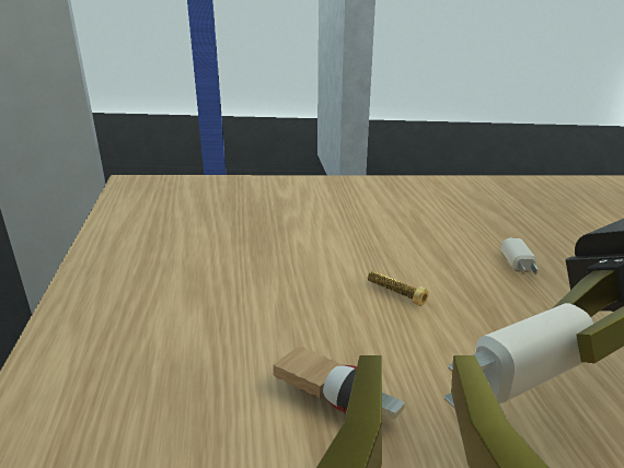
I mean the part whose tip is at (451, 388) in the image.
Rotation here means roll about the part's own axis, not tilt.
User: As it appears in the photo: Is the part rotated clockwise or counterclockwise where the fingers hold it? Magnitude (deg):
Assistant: clockwise, 25 degrees

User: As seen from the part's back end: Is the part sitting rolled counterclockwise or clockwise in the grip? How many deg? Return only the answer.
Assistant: counterclockwise, 25 degrees

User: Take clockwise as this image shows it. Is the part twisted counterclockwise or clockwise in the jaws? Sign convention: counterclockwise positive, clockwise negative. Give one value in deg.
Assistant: -25
